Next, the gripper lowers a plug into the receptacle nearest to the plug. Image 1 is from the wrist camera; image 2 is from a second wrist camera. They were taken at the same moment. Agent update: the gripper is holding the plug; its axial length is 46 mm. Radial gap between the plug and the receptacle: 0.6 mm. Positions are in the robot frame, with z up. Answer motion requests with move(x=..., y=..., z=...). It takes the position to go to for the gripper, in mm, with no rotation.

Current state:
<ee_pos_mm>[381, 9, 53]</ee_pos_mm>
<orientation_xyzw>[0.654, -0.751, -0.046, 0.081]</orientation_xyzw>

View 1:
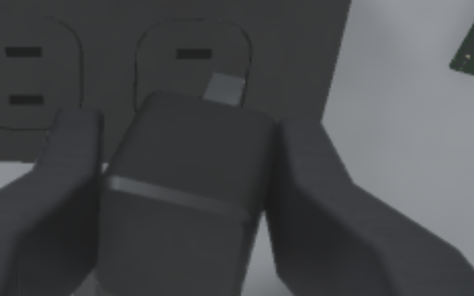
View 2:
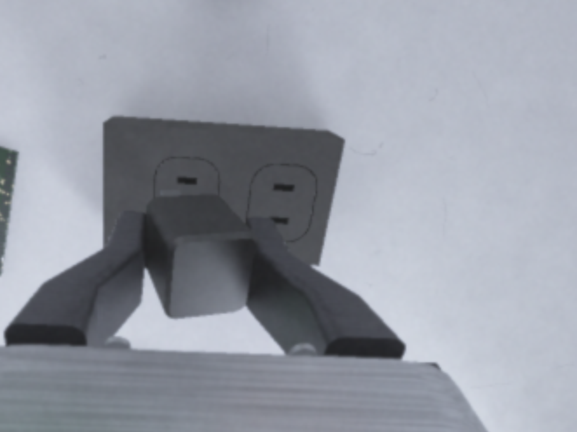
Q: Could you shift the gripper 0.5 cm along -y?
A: move(x=381, y=4, z=53)
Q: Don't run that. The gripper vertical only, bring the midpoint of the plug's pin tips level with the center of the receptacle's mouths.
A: move(x=381, y=9, z=43)
